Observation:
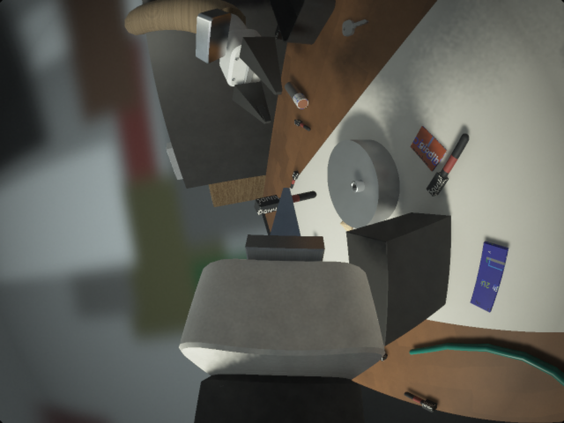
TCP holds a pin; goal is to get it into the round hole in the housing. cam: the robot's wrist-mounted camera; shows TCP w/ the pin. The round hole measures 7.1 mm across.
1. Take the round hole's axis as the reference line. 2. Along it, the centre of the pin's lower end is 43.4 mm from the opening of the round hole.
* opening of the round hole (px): (353,186)
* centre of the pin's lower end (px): (315,193)
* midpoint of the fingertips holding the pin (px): (286,199)
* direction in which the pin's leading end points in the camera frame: [0.85, -0.21, 0.49]
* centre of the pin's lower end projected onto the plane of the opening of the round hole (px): (354,187)
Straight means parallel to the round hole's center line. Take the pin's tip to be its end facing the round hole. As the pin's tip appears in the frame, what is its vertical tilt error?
Tip tilted up
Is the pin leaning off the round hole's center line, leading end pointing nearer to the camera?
no
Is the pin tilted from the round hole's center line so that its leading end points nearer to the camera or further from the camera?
further
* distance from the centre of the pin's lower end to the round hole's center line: 0.9 mm
